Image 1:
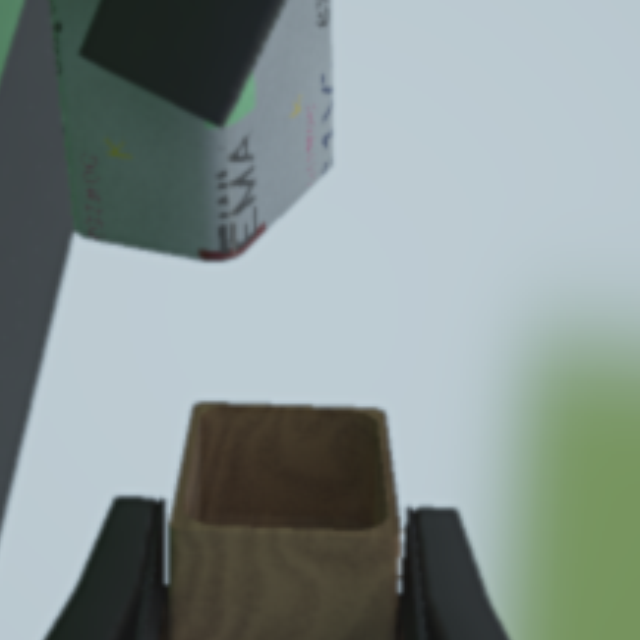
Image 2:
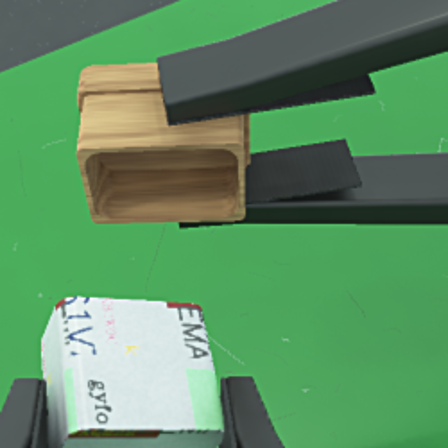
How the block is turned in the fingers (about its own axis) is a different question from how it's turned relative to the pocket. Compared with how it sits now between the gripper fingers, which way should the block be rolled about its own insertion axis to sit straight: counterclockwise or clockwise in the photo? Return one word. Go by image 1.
counterclockwise
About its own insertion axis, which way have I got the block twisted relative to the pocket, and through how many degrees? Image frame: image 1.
Clockwise, through 23.3 degrees.
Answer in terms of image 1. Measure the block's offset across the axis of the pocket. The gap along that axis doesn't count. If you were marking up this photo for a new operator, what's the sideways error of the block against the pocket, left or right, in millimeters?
Left, 9 mm
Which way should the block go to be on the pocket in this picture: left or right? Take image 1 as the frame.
right
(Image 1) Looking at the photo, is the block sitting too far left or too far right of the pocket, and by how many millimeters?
Too far left, 9 mm
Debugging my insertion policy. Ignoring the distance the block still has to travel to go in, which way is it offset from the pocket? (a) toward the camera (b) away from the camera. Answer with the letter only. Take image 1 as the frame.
b
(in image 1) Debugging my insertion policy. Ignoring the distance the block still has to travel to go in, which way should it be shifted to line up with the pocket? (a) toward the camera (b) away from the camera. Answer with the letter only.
a
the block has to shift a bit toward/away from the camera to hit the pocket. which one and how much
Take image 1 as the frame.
toward, 9 mm
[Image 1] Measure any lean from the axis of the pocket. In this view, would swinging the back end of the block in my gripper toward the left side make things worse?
Yes
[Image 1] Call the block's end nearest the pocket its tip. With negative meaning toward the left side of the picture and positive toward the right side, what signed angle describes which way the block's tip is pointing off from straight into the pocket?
+3.4°
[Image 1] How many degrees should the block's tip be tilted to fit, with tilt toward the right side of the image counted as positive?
-3.4°
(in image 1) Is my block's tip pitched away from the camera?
Yes.
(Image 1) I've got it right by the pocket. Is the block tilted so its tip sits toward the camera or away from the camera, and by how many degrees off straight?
Tip away from the camera, 10.2°
